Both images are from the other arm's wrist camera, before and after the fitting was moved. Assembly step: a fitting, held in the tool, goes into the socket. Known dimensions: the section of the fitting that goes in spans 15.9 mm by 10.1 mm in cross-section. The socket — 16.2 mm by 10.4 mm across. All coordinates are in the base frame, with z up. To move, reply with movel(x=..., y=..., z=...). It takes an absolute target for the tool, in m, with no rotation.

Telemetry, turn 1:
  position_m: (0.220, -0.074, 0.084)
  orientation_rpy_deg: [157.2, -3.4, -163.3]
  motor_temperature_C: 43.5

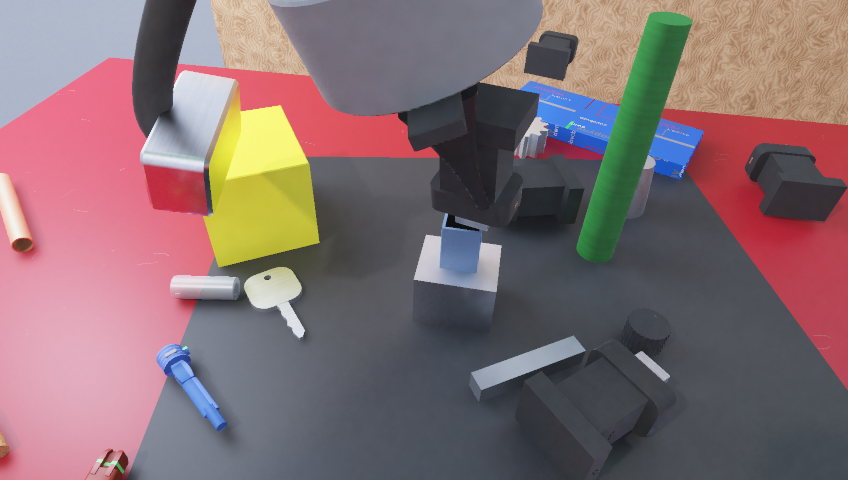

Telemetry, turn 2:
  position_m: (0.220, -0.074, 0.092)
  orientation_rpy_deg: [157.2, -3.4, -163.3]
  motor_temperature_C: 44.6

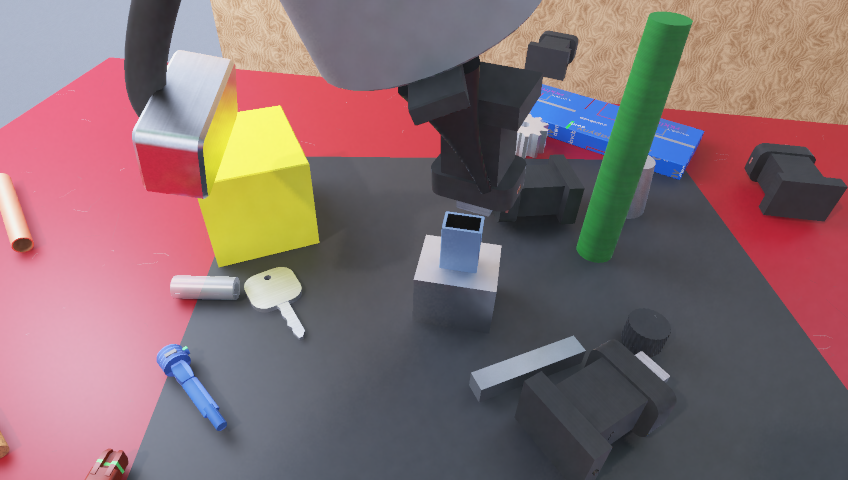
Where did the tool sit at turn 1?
(0.220, -0.074, 0.084)
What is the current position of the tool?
(0.220, -0.074, 0.092)
